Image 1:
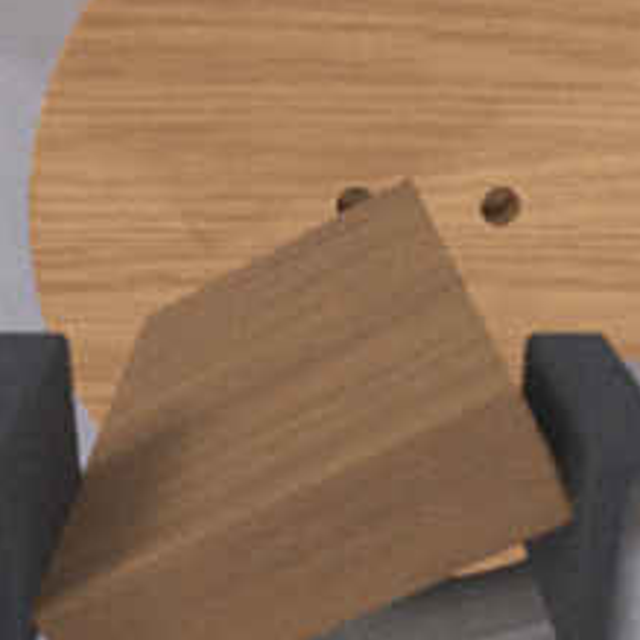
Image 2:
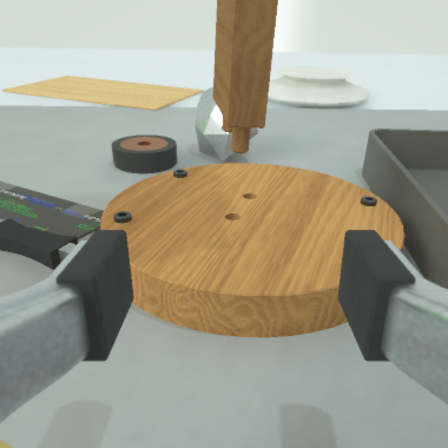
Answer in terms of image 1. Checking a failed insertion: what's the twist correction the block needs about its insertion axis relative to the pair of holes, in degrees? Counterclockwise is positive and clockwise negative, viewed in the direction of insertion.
-28°
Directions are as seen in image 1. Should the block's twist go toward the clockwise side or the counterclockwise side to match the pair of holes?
clockwise
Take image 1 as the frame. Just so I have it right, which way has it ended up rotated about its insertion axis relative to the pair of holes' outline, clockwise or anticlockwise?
Anticlockwise
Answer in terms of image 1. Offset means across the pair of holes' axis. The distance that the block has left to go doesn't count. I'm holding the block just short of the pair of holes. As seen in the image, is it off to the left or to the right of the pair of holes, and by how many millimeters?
To the left, 18.3 mm
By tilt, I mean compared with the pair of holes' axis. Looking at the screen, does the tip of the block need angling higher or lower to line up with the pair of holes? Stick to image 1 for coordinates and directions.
Lower
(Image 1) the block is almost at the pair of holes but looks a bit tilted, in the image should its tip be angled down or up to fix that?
its tip should be angled down.
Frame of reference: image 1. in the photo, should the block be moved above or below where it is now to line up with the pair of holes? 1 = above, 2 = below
1
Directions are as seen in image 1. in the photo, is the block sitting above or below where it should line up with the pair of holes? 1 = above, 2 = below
2
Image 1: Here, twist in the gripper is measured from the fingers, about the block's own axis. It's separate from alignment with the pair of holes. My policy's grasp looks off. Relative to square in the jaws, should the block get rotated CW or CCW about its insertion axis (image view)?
CW
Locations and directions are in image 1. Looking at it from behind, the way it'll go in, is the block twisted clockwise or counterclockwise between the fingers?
counterclockwise
